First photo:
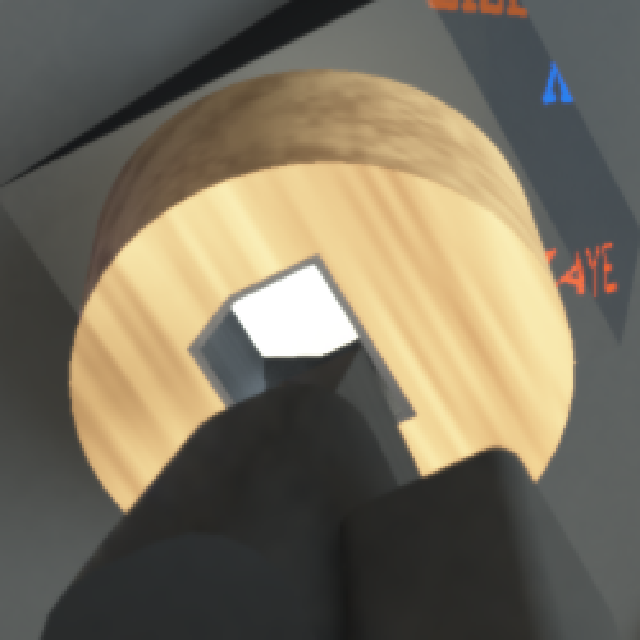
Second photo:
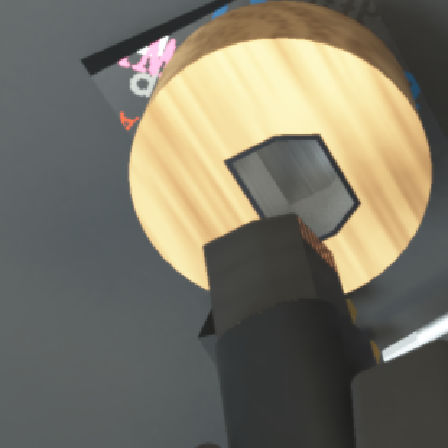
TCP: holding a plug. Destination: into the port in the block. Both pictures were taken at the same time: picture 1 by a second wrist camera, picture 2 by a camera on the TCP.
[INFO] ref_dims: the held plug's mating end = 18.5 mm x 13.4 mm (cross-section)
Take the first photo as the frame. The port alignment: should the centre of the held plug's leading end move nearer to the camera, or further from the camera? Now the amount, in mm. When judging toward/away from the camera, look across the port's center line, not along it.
further, 0.8 mm
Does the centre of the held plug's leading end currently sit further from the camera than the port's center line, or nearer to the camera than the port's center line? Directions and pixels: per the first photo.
nearer
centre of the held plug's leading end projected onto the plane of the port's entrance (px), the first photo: [330, 361]
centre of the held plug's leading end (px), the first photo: [340, 476]
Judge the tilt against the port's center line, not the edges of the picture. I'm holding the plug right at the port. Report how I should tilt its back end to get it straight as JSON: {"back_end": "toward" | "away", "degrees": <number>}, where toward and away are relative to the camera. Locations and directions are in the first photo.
{"back_end": "away", "degrees": 23}
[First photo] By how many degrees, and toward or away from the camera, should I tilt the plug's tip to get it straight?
23 degrees, toward the camera.
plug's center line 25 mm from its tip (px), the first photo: [282, 600]
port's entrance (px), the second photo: [297, 190]
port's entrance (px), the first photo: [295, 370]
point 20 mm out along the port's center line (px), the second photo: [297, 263]
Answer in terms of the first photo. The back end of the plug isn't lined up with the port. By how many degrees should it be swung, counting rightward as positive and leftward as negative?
+11°
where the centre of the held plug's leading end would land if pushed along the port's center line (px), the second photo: [277, 195]
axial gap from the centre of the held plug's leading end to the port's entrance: 15.7 mm
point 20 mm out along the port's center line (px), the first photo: [302, 522]
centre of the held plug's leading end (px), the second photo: [273, 252]
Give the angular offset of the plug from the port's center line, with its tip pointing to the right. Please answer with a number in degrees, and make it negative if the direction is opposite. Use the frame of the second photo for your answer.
-13
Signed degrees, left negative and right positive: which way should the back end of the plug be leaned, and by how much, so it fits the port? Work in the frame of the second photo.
-13°
